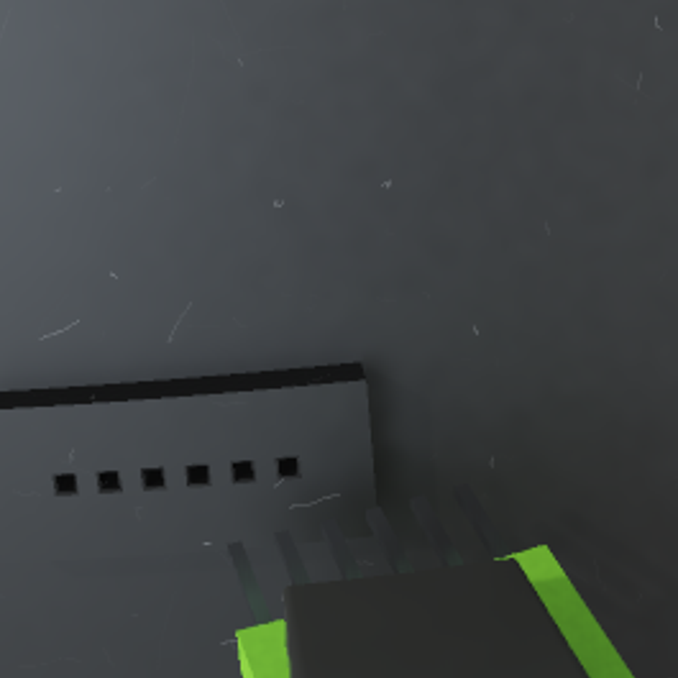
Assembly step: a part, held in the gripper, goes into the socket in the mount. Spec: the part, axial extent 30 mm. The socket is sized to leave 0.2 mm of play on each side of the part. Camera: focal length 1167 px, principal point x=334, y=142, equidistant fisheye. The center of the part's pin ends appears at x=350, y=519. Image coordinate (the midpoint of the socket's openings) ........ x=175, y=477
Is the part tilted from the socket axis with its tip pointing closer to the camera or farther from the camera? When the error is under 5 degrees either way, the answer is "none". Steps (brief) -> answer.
Tip at x=350, y=519
10 mm back along its center line: x=400, y=618
If it were straight, that would be at x=361, y=579
The difference has a component of 46.9 px farther from the camera
At about 13.14 px/mm, that's 46.9 / 13.14 = 3.6 mm
Its rear end leans asin(3.6 / 10) = 21° that way, so its tip points closer to the camera
Final answer: Closer
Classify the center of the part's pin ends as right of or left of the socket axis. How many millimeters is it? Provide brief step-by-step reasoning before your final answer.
Tip at x=350, y=519, socket at x=175, y=477
Gap along the axis ≈ 6.1 mm
Pushed straight in, it lands at x=345, y=488
Its miss has a component of 169.8 px right
Scale that way ≈ 12.93 px/mm
Offset = 169.8 / 12.93 = 13.1 mm
Final answer: 13.1 mm right
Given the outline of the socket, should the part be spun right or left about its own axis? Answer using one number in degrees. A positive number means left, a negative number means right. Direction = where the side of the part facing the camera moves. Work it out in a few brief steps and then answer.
Across its tip, its midline runs from x=227, y=549 to x=467, y=487
Matched to the socket, that would run from x=227, y=549 to x=467, y=487
So it's rolled about 0°
Final answer: 0
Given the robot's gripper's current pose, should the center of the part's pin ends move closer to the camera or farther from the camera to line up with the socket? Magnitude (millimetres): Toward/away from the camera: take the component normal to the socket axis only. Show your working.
Tip at x=350, y=519, socket at x=175, y=477
Gap along the axis ≈ 6.1 mm
Pushed straight in, it lands at x=345, y=488
Its miss has a component of 7.0 px farther from the camera
Scale that way ≈ 11.82 px/mm
Offset = 7.0 / 11.82 = 0.6 mm
Final answer: 0.6 mm closer
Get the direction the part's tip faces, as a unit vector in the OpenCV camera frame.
[-0.33, -0.45, 0.83]
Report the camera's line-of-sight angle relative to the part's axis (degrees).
50
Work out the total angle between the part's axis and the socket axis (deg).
27
